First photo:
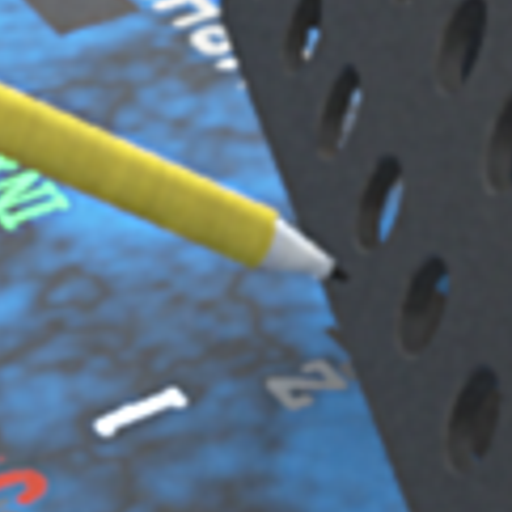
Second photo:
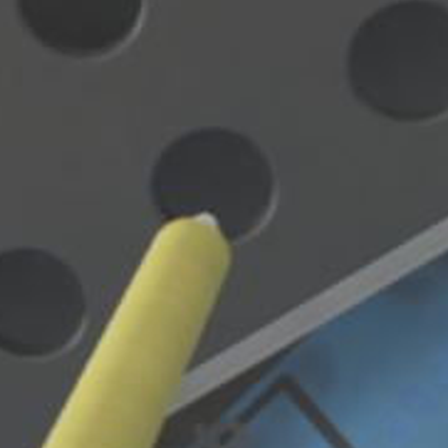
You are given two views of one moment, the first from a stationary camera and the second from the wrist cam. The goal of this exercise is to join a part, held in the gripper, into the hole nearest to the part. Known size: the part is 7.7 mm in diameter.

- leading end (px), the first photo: [348, 279]
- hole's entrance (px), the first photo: [420, 305]
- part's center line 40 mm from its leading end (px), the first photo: [50, 144]
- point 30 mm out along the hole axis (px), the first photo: [206, 237]
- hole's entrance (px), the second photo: [214, 189]
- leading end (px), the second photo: [210, 215]
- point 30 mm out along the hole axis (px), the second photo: [203, 290]
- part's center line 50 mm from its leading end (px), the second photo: [113, 417]
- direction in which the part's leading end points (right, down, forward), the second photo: [0.21, -0.35, 0.91]
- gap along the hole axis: 11.0 mm
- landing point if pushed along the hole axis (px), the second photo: [214, 181]
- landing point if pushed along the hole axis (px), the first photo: [424, 303]
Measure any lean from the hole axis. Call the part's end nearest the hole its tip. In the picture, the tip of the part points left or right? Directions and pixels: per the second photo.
right
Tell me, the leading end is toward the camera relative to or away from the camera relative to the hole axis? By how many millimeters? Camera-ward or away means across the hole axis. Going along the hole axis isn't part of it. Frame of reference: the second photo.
toward, 0.9 mm
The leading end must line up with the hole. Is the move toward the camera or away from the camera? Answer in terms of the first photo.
away
